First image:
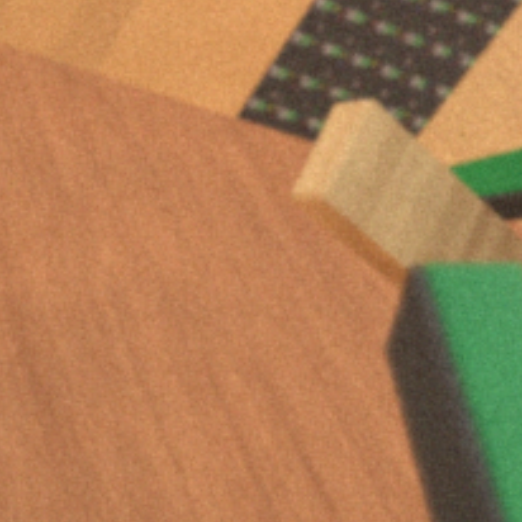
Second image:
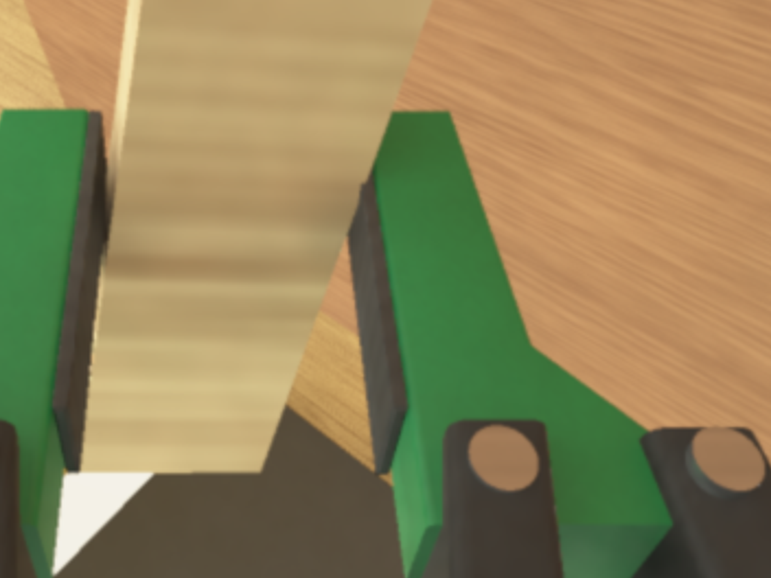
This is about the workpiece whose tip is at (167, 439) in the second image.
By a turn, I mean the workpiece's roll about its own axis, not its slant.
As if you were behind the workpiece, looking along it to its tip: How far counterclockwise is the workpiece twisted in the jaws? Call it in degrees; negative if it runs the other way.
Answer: +5
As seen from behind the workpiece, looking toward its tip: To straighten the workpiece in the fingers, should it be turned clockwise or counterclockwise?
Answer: clockwise
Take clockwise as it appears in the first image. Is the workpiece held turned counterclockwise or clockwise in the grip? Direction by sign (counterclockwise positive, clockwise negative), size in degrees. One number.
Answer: -5
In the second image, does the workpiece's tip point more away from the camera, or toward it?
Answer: away
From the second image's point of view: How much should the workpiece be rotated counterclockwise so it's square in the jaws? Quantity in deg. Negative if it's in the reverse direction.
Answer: -5
